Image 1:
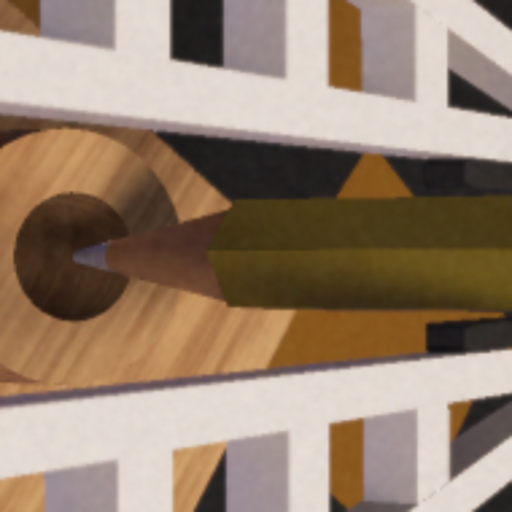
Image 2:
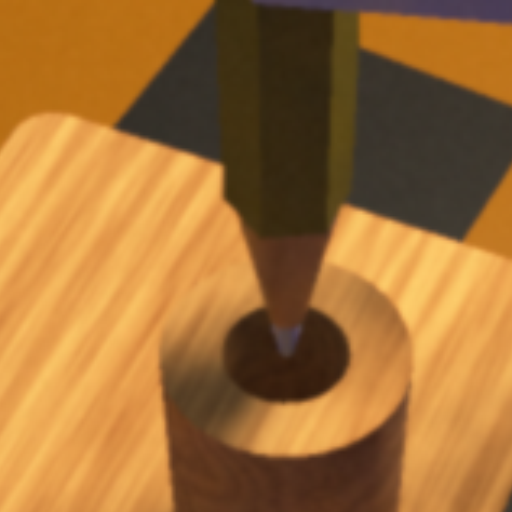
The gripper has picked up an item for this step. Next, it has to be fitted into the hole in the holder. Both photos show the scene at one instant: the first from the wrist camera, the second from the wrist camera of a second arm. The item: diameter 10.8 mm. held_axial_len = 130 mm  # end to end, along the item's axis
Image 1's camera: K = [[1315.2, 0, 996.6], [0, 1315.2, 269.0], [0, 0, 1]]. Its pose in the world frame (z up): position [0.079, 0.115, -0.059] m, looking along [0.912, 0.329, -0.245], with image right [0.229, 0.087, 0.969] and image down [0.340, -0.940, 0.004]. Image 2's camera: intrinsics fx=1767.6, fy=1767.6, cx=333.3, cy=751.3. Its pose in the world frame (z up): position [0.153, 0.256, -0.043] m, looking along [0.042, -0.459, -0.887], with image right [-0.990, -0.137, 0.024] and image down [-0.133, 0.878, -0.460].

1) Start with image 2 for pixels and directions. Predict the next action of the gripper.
It's lined up and straight, so guide it straight in.

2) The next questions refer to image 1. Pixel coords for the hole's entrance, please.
[76, 256]

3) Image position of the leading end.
[77, 256]

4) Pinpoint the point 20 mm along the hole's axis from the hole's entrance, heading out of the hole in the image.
[256, 257]

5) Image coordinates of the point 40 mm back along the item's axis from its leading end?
[452, 255]

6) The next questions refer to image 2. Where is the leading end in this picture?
[286, 351]

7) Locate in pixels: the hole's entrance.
[286, 352]

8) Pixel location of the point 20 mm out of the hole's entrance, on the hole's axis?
[286, 193]

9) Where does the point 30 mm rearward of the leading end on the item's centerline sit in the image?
[287, 97]

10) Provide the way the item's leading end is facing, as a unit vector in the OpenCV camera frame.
[-0.03, 0.46, 0.89]

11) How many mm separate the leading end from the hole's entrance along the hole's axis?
0.2 mm

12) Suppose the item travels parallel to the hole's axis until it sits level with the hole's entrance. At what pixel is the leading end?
[286, 353]

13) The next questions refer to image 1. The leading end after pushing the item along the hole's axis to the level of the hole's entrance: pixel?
[76, 256]
